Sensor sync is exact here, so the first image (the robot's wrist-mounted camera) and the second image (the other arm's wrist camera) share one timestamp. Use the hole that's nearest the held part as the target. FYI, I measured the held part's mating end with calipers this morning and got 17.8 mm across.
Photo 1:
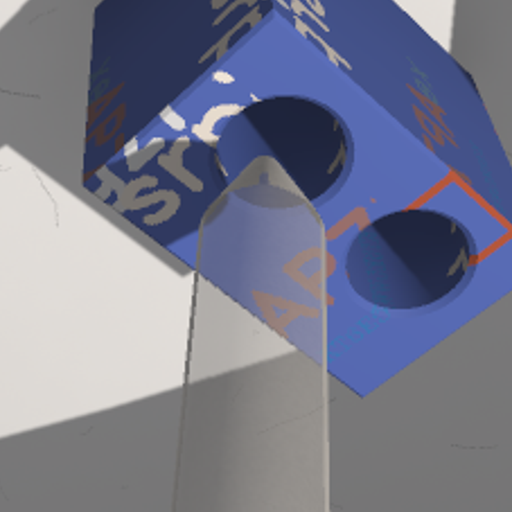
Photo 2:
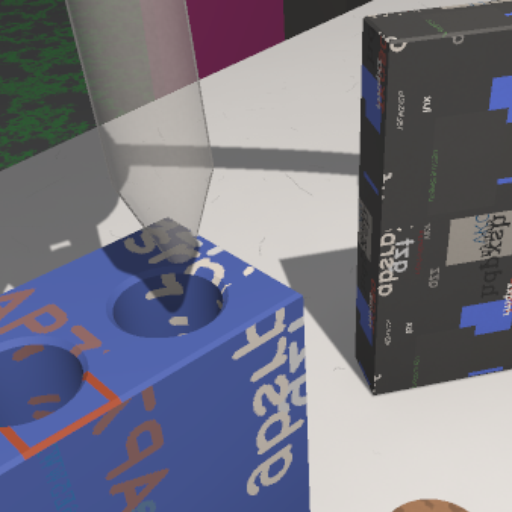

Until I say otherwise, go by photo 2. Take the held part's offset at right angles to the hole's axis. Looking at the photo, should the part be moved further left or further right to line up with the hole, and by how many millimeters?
Further left, 3.6 mm
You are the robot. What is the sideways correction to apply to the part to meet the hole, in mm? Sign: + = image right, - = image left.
-3.6 mm
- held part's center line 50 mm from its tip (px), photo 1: (254, 415)
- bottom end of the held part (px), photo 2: (180, 257)
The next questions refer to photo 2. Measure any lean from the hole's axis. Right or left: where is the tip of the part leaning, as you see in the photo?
right
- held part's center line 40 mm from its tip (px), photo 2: (131, 25)
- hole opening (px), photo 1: (281, 158)
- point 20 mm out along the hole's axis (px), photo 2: (150, 204)
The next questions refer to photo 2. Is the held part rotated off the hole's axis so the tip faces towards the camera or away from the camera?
towards
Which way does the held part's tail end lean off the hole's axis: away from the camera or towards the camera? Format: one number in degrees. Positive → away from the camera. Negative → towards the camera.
7
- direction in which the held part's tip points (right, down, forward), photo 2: [0.11, 0.82, 0.57]
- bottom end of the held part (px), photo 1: (264, 167)
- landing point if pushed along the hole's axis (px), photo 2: (185, 289)
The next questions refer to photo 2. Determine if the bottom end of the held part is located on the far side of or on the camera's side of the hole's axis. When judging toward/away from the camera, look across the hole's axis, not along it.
far side
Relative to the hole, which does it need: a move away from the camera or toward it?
toward
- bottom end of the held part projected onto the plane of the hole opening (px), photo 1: (261, 142)
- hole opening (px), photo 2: (167, 299)
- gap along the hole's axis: 7.2 mm
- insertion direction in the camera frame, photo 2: [0.04, 0.76, 0.65]
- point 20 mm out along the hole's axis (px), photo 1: (293, 232)
